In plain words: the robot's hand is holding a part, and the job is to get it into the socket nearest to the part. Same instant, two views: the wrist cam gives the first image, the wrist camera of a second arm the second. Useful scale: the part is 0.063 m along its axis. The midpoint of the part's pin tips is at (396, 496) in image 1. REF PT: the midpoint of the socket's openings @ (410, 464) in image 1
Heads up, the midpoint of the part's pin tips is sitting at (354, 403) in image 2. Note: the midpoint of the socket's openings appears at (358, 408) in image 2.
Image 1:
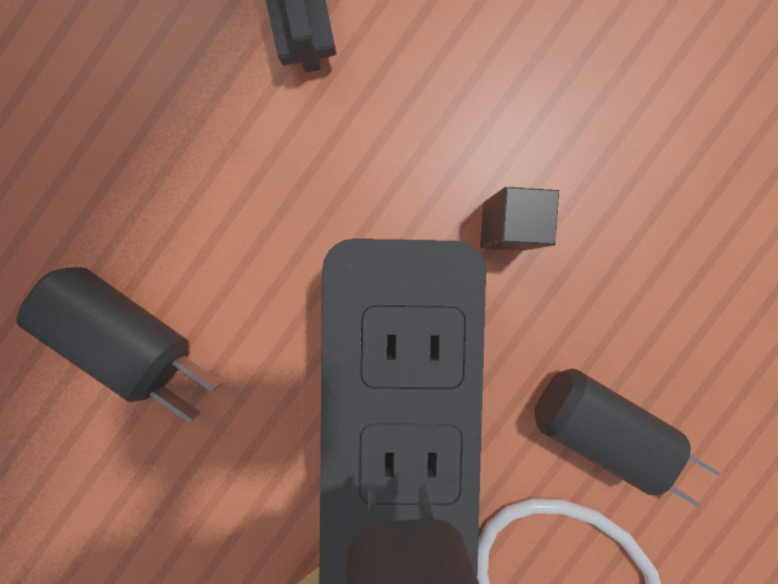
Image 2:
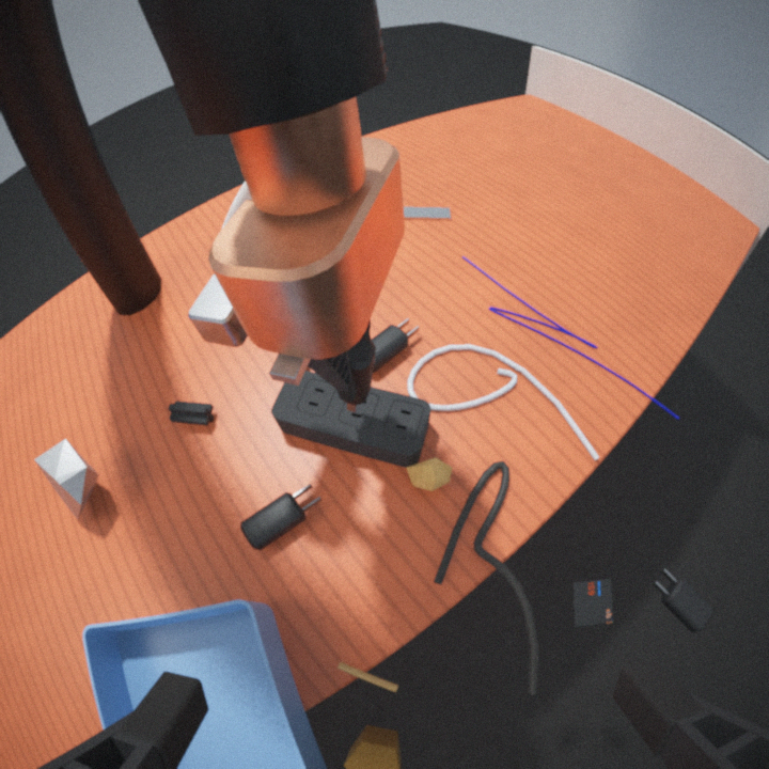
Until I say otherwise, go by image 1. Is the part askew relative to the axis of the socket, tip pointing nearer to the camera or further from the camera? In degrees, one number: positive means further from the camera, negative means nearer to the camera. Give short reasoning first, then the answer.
If it were straight, the part would be seen about 32° from end-on
It's seen about 39° from end-on
Its rear end leans 39 - 32 = 7° further from the camera, so its tip points nearer to the camera
Answer: -7

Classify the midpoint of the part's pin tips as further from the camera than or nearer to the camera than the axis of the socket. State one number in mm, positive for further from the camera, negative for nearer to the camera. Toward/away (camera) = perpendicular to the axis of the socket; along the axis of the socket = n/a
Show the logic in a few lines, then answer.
Image 1: tip at (396, 496), socket at (410, 464)
Image 2: tip at (354, 403), socket at (358, 408)
Let g be the gap along the axis, d the offset away from image 1's camera, and s the offset to the right in image 1
s ≈ -4.9 mm
In image 1 it looks 6.5 mm out along the axis: 0.47 g + 0.88 d + 0.04 s = 6.5
In image 2 it looks 4.1 mm out along the axis: 0.48 g - 0.3 d + 0.82 s = 4.1
Solving: g = 16.2 mm, d = -1.1 mm
Answer: -1.1

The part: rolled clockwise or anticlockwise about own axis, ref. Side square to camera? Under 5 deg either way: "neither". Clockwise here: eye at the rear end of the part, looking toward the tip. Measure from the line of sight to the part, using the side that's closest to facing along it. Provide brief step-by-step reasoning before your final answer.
Across its tip, its midline runs from (368, 497) to (424, 494)
Square to the camera, that would run from (368, 501) to (423, 491)
So it's rolled about 8° clockwise
Answer: clockwise

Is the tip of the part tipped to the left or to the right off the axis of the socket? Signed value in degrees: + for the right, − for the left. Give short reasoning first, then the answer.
Tip at (396, 496)
20 mm back along its center line: (407, 566)
If it were straight, that would be at (401, 556)
The difference has a component of 4.7 px to the right
At about 5.0 px/mm, that's 4.7 / 5.0 = 0.9 mm
Its rear end leans asin(0.9 / 20) = 3° that way, so its tip points to the left
Answer: -3
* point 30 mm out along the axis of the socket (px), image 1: (422, 536)
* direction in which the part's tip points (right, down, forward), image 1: [-0.09, -0.16, 0.98]
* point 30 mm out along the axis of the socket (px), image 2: (355, 387)
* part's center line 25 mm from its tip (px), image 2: (355, 384)
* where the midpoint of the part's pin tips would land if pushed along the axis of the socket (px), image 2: (356, 413)
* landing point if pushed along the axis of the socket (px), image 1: (394, 463)
